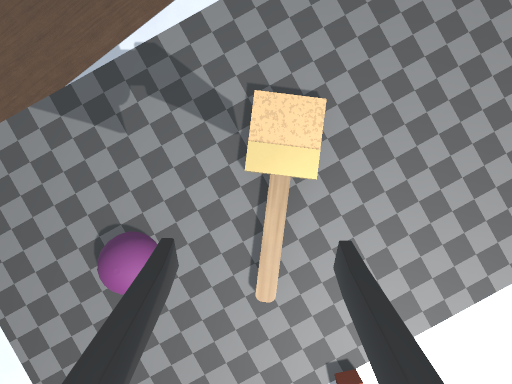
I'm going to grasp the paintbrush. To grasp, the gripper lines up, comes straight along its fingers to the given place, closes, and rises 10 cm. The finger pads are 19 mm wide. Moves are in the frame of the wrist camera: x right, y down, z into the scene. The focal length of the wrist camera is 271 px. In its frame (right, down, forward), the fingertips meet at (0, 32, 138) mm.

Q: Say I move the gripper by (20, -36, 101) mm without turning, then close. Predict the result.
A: It's held firmly, and lifts cleanly.

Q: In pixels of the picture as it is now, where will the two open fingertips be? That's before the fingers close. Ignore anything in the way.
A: (233, 186) and (325, 188)

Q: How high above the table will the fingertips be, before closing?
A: 12 mm

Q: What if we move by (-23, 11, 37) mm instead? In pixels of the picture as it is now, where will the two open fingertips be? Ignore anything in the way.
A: (158, 257) and (283, 259)

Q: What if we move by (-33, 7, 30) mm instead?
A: (137, 253) and (267, 255)

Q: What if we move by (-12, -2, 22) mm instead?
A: (167, 240) and (304, 242)

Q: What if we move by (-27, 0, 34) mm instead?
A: (149, 241) and (277, 242)

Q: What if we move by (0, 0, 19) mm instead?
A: (186, 245) and (325, 247)

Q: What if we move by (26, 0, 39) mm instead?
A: (234, 239) and (358, 241)
